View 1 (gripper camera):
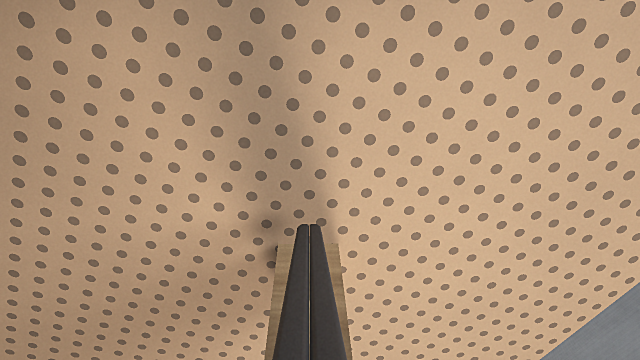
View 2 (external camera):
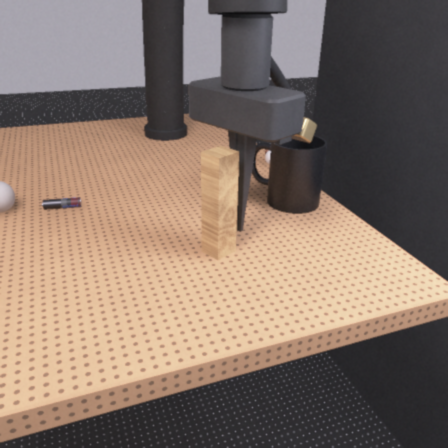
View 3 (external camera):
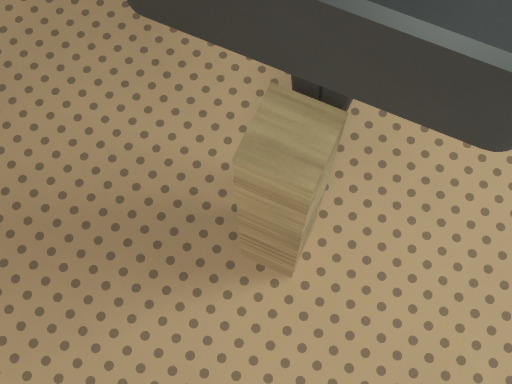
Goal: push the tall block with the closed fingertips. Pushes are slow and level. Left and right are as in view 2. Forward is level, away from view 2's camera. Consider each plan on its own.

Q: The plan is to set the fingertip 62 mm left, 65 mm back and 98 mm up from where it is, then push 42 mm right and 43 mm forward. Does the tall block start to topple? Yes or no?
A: Yes

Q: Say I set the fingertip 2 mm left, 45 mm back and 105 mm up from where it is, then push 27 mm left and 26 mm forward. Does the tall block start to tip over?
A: Yes
